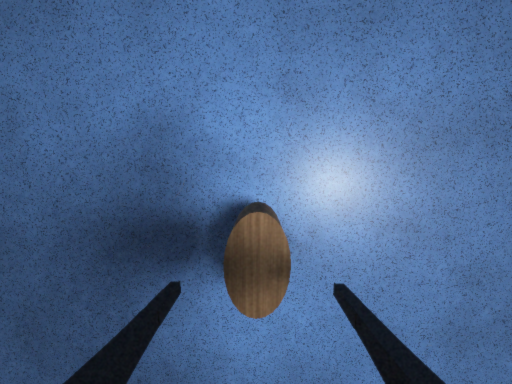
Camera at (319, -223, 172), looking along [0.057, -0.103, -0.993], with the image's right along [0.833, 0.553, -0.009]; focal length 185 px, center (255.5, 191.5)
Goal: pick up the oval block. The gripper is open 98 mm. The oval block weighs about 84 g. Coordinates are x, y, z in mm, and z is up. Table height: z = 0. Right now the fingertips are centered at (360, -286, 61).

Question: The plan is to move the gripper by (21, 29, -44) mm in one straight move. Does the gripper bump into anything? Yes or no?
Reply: Yes

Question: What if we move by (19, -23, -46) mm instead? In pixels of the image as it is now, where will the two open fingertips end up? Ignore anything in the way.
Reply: (207, 285) and (315, 286)

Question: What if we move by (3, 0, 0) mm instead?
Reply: (185, 289) and (337, 291)

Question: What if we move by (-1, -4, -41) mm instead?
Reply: (197, 260) and (310, 261)

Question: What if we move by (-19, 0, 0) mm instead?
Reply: (155, 271) and (309, 273)
